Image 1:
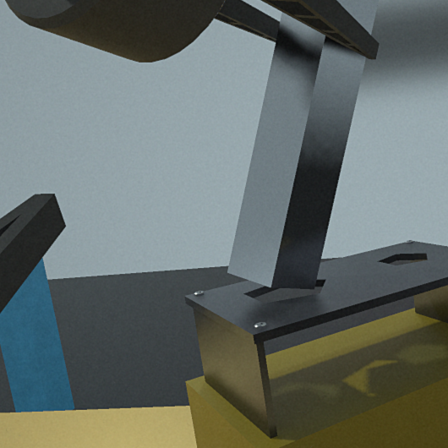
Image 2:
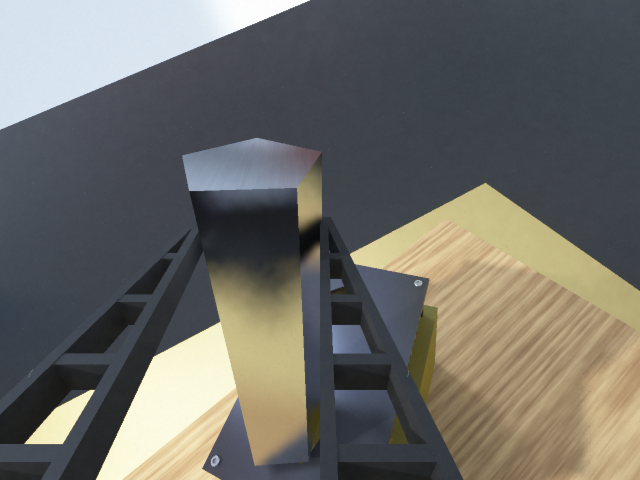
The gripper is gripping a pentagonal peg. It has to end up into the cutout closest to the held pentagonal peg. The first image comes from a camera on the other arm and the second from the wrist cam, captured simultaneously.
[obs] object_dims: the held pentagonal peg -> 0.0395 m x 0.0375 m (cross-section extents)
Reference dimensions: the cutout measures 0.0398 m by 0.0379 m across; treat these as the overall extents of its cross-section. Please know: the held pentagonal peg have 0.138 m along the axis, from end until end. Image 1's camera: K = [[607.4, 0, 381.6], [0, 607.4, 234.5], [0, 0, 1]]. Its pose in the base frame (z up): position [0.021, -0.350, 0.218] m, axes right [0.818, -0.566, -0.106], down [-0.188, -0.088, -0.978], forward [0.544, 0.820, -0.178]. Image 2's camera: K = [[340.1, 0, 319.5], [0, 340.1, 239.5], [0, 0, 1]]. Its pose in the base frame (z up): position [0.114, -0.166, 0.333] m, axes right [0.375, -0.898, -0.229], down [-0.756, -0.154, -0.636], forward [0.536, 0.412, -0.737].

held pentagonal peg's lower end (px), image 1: (271, 278)
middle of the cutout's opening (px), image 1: (287, 289)
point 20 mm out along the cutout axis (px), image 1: (281, 247)
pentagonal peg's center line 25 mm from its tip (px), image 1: (283, 225)
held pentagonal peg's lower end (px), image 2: (282, 426)
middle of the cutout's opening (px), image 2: (294, 417)
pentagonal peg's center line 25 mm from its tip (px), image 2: (279, 398)
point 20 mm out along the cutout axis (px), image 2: (282, 407)
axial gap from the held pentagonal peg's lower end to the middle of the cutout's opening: 7 mm
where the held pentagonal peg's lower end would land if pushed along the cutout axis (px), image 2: (286, 429)
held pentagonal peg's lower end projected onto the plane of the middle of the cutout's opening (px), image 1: (273, 292)

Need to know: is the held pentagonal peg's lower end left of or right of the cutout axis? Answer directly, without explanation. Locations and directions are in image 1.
left

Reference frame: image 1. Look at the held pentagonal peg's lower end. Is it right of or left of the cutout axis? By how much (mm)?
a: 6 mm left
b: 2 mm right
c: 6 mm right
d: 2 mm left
a

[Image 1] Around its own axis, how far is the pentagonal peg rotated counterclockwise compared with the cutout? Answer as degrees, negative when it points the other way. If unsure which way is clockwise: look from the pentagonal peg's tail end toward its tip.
28

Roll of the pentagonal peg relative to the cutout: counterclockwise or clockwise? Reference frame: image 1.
counterclockwise

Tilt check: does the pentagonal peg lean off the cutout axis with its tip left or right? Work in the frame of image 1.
left

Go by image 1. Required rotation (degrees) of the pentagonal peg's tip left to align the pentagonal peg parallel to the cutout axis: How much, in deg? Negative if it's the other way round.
-20

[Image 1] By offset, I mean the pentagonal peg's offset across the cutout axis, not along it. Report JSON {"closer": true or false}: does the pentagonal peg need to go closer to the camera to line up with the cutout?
{"closer": false}

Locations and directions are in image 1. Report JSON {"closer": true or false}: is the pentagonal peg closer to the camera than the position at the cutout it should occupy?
{"closer": true}

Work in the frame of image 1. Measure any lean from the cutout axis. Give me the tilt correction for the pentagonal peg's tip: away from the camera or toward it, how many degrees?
Away from the camera, 2°

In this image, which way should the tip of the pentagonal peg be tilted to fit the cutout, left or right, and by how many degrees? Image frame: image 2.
Right, 13 degrees
